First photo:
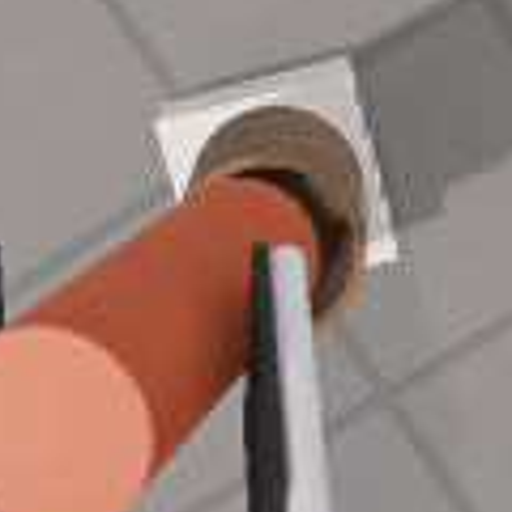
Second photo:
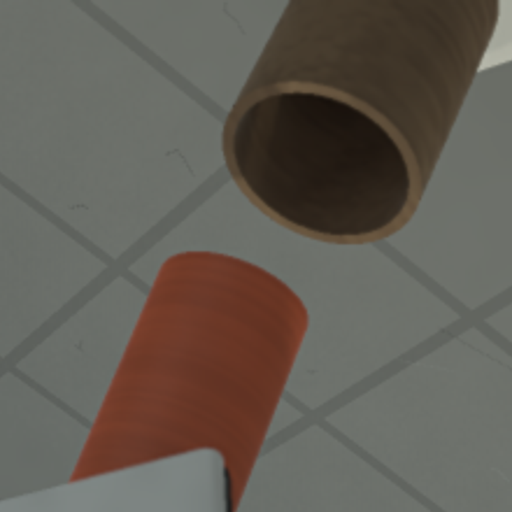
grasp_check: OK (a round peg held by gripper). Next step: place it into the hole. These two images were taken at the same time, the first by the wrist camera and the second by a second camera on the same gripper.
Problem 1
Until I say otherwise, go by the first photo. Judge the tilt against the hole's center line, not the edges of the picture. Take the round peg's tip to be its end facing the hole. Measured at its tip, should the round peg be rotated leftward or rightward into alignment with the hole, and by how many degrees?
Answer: Leftward, 10°
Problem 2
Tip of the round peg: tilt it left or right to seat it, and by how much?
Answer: Left by 10°
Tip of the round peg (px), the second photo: (233, 299)
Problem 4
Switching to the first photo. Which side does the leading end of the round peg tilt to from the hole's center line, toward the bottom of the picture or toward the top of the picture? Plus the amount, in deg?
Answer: 3° down
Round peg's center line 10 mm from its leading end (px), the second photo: (199, 382)
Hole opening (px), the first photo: (268, 250)
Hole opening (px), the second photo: (320, 166)
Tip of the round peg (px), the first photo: (241, 254)
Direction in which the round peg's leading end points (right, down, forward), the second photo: [0.34, -0.87, 0.36]
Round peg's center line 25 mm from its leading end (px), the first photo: (180, 310)
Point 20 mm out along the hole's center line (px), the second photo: (253, 303)
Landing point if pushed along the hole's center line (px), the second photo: (291, 183)
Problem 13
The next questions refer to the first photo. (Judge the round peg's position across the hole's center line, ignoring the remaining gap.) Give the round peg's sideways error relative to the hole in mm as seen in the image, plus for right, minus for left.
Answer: -2.1 mm
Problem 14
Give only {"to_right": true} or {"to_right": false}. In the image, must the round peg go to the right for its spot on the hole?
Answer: {"to_right": true}
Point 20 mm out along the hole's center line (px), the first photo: (260, 301)
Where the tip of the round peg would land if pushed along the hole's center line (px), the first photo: (249, 214)
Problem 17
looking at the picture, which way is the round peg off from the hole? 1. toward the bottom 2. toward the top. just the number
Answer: 2
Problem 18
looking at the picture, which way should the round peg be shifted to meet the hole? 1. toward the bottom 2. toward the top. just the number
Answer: 1
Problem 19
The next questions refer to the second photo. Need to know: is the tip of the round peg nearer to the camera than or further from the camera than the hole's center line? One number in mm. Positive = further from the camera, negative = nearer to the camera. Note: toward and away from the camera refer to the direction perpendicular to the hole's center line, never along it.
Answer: 4.2
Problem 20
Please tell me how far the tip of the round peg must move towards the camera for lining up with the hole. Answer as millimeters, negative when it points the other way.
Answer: 4.2
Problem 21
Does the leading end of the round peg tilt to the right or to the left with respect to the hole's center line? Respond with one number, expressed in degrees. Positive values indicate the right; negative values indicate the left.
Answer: -4
